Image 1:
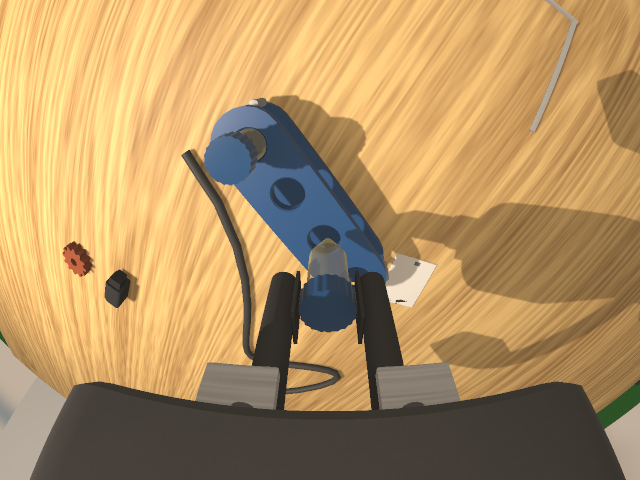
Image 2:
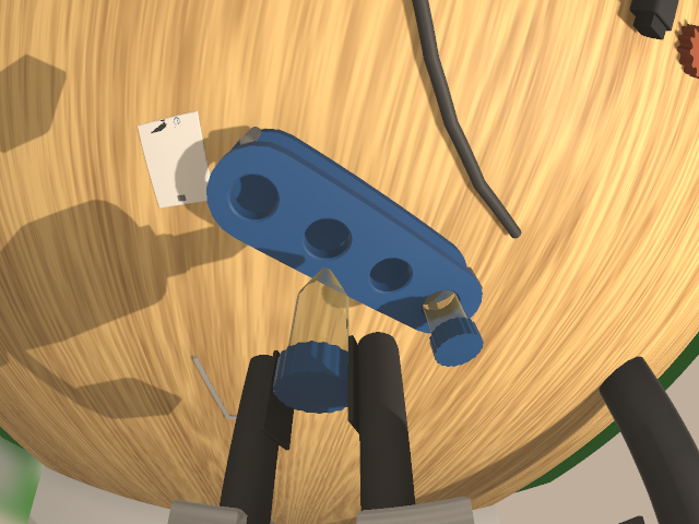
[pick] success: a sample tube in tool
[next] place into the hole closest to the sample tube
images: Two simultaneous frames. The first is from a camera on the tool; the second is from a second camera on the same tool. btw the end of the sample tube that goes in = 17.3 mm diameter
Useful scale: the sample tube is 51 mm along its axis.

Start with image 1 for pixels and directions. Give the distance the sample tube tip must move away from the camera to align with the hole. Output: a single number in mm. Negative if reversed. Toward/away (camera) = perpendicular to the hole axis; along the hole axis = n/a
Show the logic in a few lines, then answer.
Image 1: tip at (327, 241), hole at (324, 240)
Image 2: tip at (325, 272), hole at (326, 240)
Let g be the gap along the axis, d the offset away from image 1's camera, and s the offset to the right in image 1
s ≈ 1.9 mm
In image 1 it looks 0.4 mm out along the axis: 0.51 g + 0.86 d - 0.01 s = 0.4
In image 2 it looks 11.8 mm out along the axis: 0.51 g - 0.84 d + 0.16 s = 11.8
Solving: g = 11.8 mm, d = -6.5 mm
=> 6.5

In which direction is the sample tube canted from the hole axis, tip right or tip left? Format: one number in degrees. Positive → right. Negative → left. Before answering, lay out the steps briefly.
Tip at (327, 241)
50 mm back along its center line: (327, 311)
If it were straight, that would be at (316, 311)
The difference has a component of 11.3 px right
At about 2.74 px/mm, that's 11.3 / 2.74 = 4.1 mm
Its back end leans asin(4.1 / 50) = 5° that way, so its tip points left
=> -5

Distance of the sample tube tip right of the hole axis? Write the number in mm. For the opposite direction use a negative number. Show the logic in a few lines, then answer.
Tip at (327, 241), hole at (324, 240)
Gap along the axis ≈ 11.8 mm
Pushed straight in, it lands at (329, 230)
Its miss has a component of 3.6 px right
Scale that way ≈ 1.85 px/mm
Offset = 3.6 / 1.85 = 1.9 mm
=> 1.9

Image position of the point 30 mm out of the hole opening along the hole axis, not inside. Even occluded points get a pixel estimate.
(318, 273)

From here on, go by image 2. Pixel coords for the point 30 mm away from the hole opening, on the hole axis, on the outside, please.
(328, 290)

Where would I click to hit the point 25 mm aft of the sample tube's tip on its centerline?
(320, 322)

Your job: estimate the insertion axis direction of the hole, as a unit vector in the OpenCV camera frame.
[-0.09, -0.58, 0.81]

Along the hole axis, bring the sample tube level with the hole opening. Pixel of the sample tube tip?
(325, 254)
